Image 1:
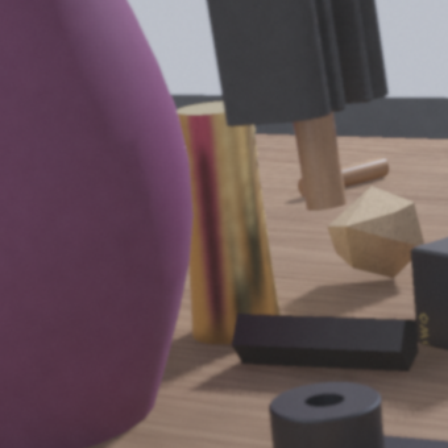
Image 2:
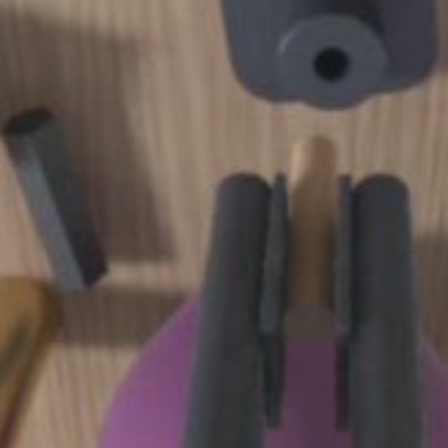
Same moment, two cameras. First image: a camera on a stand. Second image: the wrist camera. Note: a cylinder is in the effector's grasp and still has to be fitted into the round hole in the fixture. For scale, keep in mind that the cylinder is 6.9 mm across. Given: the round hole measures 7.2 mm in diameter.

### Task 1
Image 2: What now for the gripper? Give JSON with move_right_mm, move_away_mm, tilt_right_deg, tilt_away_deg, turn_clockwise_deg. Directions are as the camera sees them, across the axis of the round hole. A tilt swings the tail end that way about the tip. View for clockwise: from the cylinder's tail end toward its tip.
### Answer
{"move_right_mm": 2.1, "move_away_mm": 2.5, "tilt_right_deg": 0, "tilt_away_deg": -4, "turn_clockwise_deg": 0}
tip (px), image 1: [326, 206]
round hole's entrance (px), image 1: [324, 400]
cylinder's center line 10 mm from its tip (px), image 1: [317, 148]
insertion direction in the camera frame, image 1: [0.09, 0.96, 0.26]
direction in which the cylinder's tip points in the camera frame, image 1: [0.15, 0.97, 0.21]
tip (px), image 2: [316, 153]
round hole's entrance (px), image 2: [332, 64]
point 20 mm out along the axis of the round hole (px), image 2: [330, 120]
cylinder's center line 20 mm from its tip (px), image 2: [312, 238]
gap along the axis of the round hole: 34.5 mm
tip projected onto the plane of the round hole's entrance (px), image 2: [320, 52]
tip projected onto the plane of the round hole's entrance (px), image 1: [343, 397]
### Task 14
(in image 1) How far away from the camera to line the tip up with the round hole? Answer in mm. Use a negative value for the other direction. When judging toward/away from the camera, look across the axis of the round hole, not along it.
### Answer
-0.3
